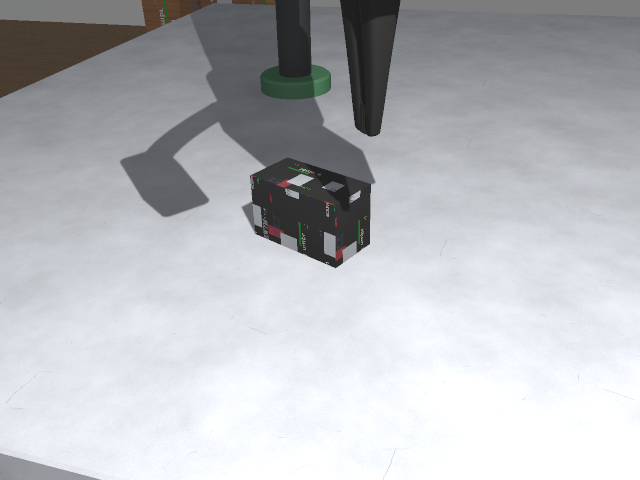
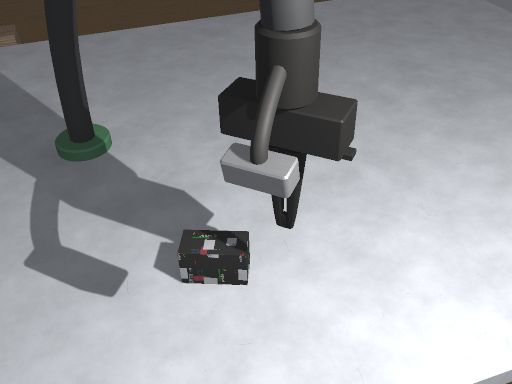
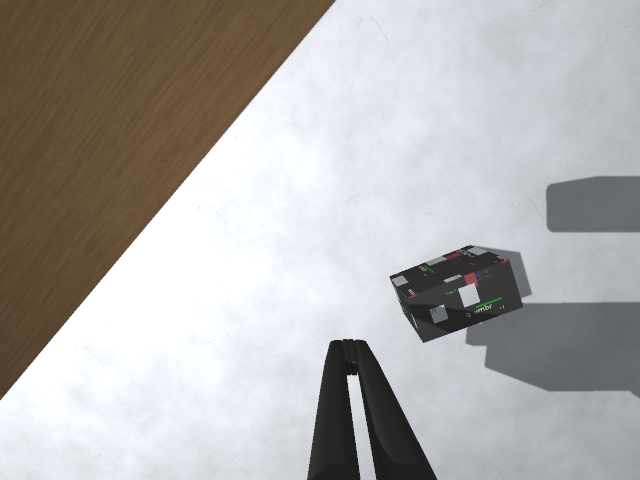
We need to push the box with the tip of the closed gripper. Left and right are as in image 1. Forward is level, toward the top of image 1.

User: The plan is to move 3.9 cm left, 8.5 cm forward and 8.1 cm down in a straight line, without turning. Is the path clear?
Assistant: No
